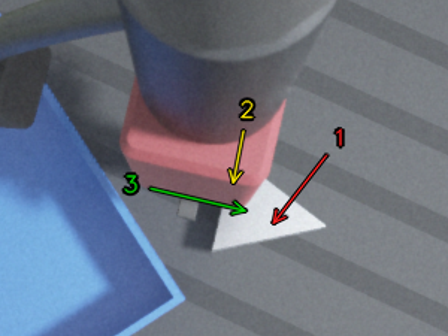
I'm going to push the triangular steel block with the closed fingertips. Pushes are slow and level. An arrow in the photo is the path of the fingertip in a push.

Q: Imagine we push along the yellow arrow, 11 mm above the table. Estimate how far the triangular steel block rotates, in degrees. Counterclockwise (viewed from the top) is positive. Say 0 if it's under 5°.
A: 24
